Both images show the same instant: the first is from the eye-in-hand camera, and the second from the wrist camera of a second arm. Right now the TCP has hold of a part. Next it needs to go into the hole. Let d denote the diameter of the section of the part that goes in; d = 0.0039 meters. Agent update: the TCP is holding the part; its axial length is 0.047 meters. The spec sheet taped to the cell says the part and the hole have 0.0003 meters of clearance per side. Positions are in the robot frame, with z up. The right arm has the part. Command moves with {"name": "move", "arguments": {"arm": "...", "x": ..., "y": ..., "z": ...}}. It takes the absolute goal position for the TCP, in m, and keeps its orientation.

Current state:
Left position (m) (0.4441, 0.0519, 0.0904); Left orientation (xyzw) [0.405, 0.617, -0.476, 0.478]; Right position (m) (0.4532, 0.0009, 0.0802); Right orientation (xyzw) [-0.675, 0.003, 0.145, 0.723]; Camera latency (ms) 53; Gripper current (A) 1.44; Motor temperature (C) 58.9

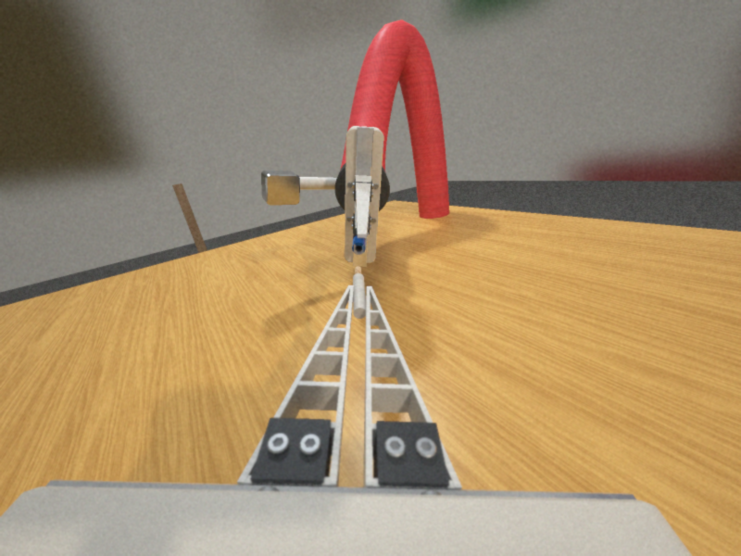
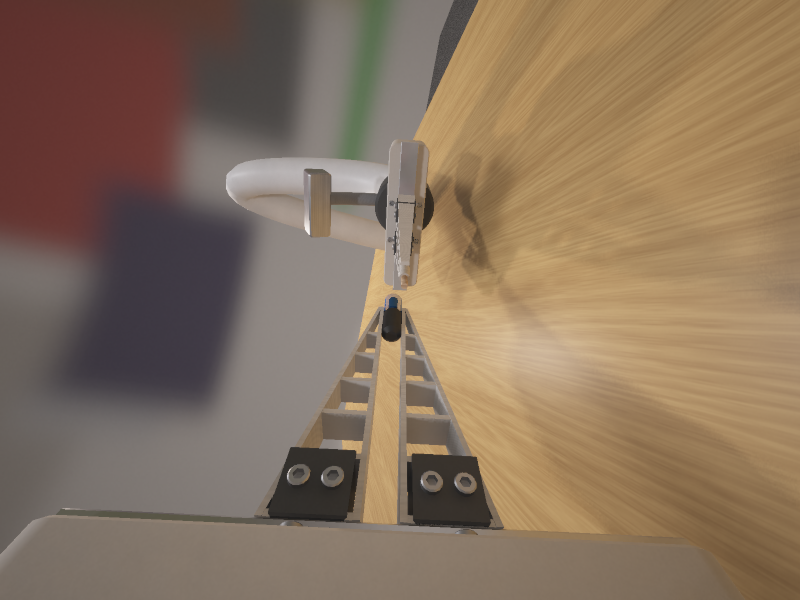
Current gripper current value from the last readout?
1.44 A

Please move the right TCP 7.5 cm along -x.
{"name": "move", "arguments": {"arm": "right", "x": 0.3782, "y": 0.0009, "z": 0.0802}}
